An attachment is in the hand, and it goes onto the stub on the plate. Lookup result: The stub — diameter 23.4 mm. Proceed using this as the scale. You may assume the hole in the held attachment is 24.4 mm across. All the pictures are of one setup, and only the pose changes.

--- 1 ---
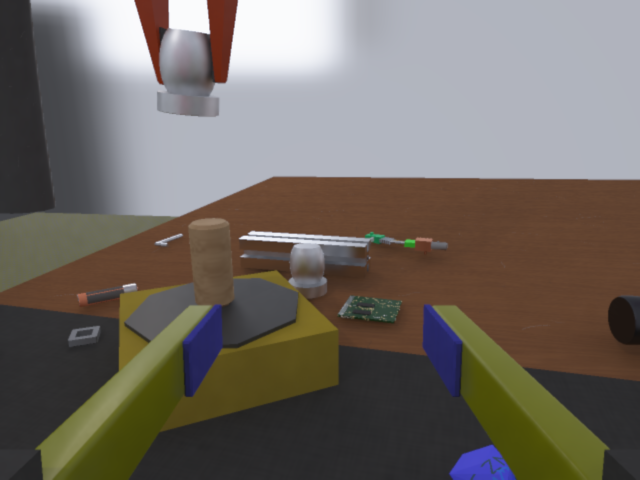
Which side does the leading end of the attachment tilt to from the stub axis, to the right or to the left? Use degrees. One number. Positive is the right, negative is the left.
-6
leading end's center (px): (188, 112)
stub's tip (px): (208, 221)
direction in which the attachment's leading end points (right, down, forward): [-0.11, 0.94, 0.33]

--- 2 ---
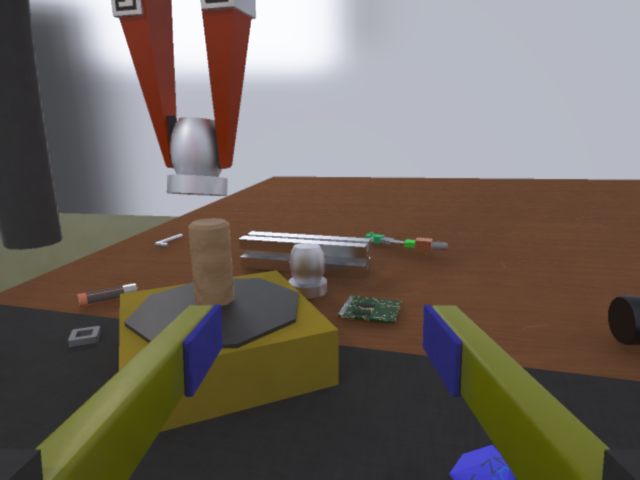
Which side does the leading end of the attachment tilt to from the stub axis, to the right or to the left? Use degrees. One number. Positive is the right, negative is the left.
-6
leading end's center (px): (197, 194)
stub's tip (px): (208, 221)
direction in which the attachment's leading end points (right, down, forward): [-0.04, 1.00, 0.06]

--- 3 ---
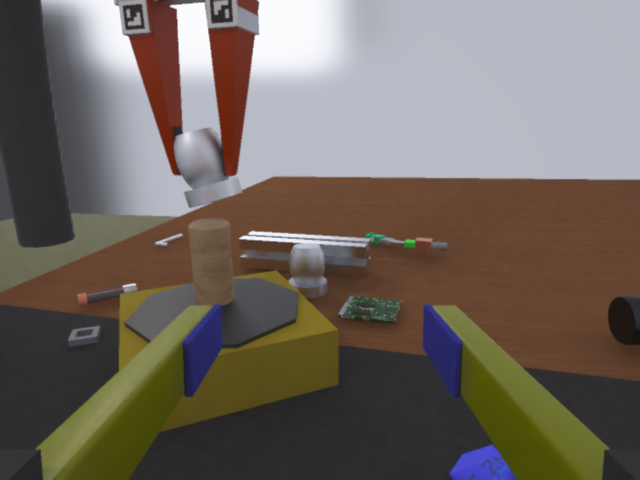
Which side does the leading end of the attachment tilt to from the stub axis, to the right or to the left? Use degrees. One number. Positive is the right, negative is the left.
+13
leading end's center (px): (216, 200)
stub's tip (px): (208, 221)
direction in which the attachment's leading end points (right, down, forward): [0.27, 0.95, 0.18]

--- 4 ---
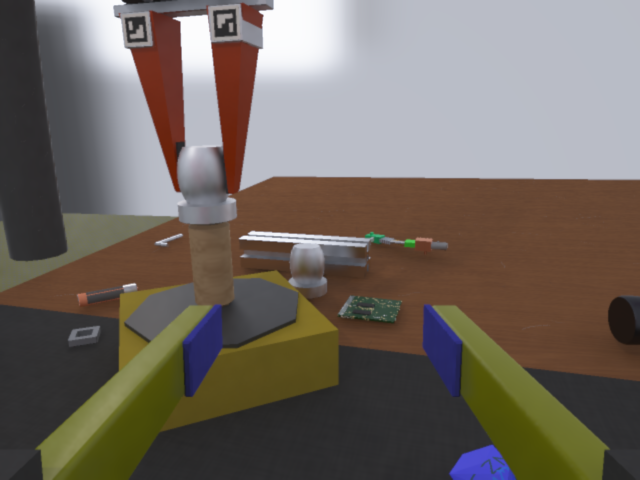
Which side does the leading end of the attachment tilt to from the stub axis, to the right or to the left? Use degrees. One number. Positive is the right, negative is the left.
0
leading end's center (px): (208, 218)
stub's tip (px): (208, 221)
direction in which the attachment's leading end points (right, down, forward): [0.02, 0.97, 0.26]

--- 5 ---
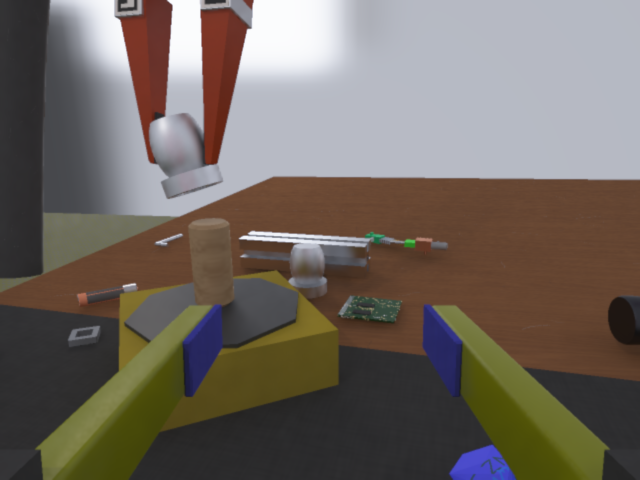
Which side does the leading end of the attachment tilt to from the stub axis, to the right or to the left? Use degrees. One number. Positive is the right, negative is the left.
+15
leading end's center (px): (195, 190)
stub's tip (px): (208, 221)
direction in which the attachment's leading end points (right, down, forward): [0.31, 0.94, 0.14]

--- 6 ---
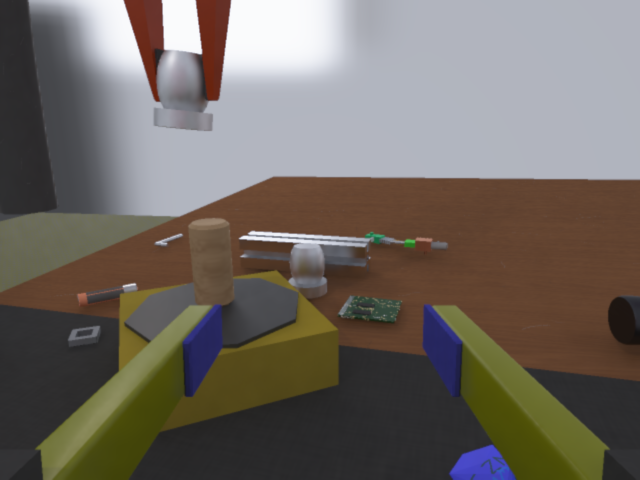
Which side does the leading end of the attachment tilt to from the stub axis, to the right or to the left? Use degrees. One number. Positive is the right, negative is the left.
-7
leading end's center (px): (183, 128)
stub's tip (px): (208, 221)
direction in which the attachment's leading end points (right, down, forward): [-0.10, 0.97, 0.24]

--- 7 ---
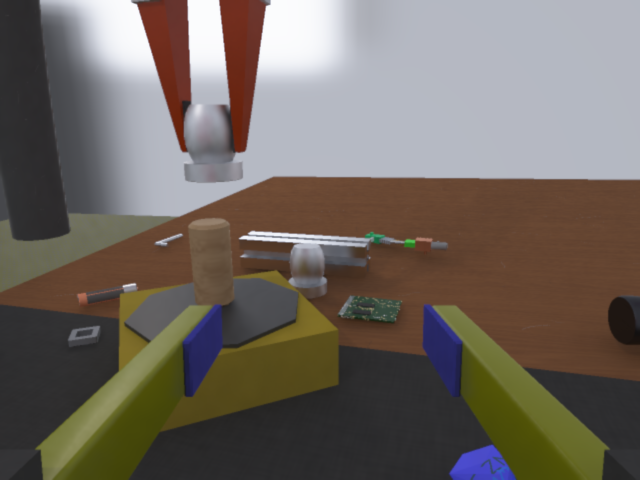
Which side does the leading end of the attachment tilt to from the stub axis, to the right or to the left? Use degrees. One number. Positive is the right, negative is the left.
0
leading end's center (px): (214, 178)
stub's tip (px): (208, 221)
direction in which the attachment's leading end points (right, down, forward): [0.01, 0.97, 0.25]

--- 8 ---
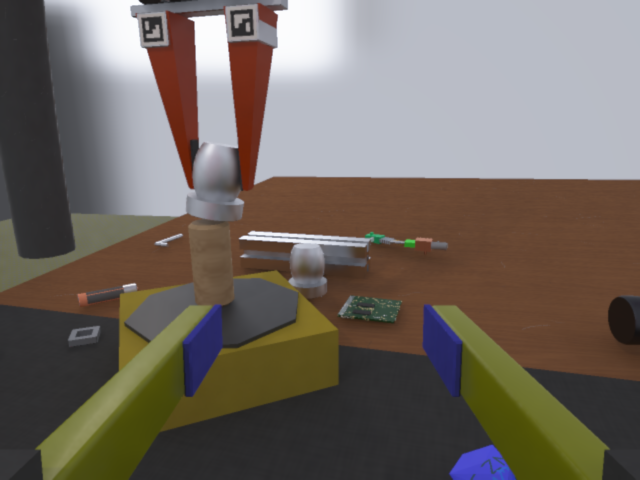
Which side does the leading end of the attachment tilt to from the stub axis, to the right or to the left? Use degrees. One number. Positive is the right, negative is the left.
-11
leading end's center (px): (213, 214)
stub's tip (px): (208, 221)
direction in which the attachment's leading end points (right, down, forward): [-0.19, 0.95, 0.23]
